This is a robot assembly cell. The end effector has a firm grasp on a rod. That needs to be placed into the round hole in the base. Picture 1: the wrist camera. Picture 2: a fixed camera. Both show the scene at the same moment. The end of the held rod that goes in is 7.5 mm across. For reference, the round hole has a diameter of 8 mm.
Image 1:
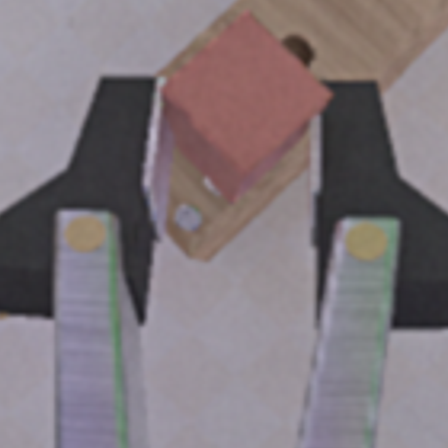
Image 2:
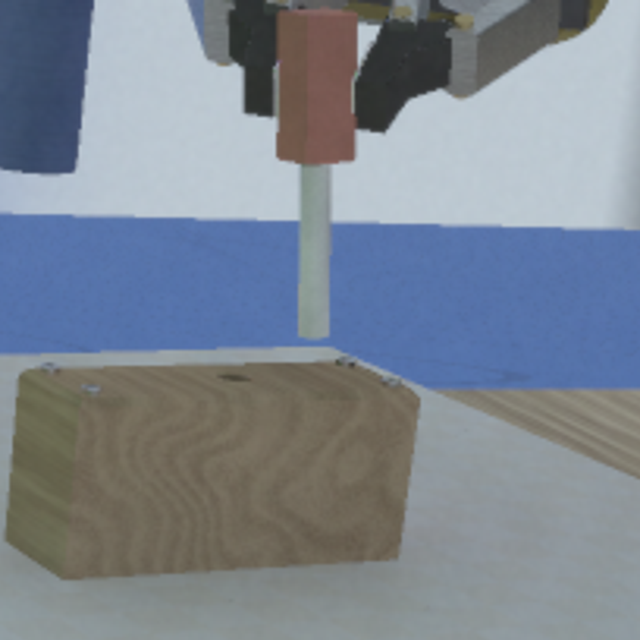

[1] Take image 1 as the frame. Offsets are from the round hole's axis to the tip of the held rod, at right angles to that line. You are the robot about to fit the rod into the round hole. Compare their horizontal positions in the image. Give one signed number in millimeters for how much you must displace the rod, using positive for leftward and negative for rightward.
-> -12.8 mm
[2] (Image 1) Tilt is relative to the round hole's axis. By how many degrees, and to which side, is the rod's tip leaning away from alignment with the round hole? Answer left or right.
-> 6 degrees, left
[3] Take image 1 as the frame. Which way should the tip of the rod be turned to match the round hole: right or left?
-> Right
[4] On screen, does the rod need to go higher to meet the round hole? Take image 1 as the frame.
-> Yes
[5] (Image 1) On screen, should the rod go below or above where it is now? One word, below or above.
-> above
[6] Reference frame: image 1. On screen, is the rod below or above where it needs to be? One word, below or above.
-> below
